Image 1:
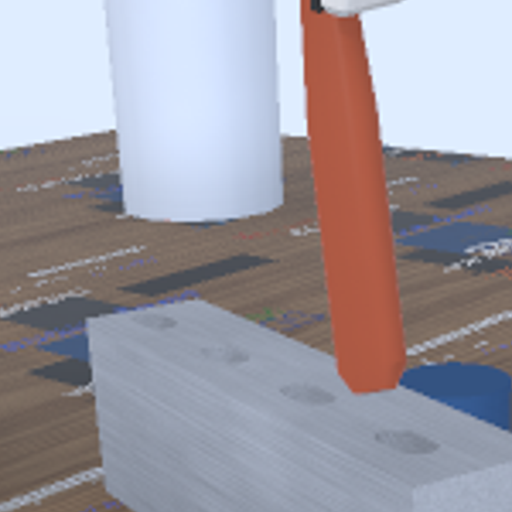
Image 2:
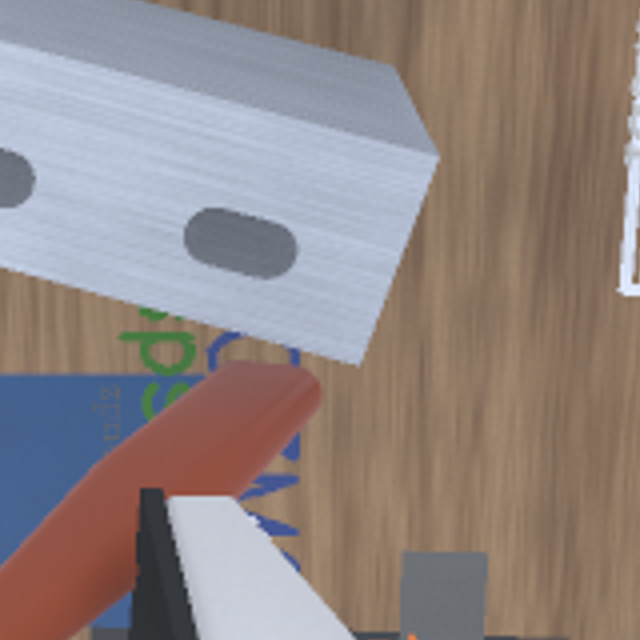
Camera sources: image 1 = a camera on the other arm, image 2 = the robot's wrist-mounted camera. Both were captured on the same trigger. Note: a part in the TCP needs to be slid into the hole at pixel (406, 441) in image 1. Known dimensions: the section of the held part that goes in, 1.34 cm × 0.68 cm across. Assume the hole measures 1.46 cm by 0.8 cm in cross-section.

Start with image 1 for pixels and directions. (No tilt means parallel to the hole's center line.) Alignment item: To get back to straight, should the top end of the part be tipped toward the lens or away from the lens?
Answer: The top end should be tipped 21° toward the lens.
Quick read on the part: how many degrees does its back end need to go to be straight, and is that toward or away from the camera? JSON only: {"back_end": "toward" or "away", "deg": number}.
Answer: {"back_end": "toward", "deg": 21}
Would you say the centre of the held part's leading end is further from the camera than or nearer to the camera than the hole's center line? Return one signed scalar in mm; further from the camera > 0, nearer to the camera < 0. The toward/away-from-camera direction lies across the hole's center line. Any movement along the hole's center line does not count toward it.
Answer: -12.4
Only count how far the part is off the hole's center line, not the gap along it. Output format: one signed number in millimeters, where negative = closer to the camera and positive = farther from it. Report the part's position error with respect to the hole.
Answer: -12.4
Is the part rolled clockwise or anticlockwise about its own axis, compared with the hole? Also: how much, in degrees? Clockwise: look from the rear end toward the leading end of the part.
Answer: Anticlockwise, 18°
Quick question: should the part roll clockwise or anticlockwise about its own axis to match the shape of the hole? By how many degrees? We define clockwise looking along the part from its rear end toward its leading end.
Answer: Clockwise, 18°
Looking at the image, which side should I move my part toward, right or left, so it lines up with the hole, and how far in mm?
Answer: Right, 5.4 mm
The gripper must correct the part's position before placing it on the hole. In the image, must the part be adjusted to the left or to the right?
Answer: To the right
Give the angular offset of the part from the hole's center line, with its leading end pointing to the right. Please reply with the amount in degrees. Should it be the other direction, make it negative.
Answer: 6
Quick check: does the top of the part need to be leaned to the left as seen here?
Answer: No.
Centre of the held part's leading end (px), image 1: [375, 391]
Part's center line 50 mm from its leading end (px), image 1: [337, 84]
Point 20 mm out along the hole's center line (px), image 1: [405, 331]
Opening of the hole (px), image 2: [240, 243]
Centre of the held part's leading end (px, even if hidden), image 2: [274, 382]
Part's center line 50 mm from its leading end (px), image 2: [134, 512]
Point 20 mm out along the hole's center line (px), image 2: [245, 307]
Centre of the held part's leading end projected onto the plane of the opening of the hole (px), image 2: [269, 335]
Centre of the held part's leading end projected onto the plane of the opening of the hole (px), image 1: [376, 466]
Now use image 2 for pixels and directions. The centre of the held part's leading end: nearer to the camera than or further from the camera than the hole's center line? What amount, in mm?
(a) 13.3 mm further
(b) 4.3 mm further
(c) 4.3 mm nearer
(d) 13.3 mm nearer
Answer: a
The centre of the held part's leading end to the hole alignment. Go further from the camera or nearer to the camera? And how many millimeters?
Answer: Nearer, 13.3 mm
